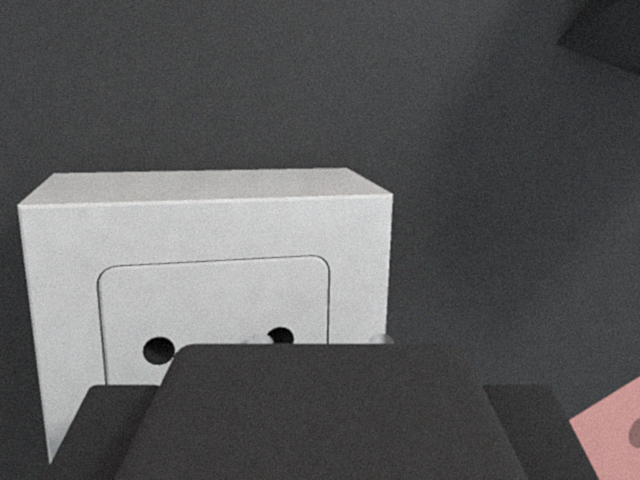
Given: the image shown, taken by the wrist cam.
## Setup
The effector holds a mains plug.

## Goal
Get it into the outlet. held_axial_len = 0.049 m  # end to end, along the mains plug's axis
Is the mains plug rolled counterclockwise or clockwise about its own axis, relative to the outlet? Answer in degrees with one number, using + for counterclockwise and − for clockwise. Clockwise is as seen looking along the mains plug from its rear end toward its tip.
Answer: 1
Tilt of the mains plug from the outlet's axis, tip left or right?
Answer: Right
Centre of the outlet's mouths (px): (220, 345)
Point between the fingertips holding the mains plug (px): (320, 418)
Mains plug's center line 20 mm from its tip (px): (320, 418)
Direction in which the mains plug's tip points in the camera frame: [0.00, -0.30, 0.96]
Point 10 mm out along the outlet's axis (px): (225, 376)
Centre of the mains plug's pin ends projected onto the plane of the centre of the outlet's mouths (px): (314, 333)
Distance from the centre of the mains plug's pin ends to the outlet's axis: 15.4 mm
